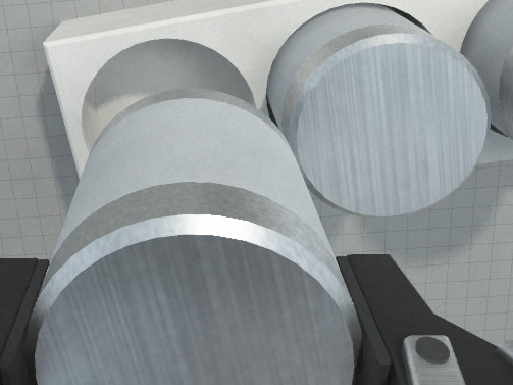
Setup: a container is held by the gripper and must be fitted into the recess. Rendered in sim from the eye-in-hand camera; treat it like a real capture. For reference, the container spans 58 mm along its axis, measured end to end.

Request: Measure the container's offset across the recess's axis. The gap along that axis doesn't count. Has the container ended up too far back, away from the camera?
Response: No

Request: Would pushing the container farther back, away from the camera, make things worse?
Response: No

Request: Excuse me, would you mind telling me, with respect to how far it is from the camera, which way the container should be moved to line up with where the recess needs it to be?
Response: Farther from the camera

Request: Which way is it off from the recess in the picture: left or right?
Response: Right

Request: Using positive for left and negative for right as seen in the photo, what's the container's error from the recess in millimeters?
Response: -6.7 mm
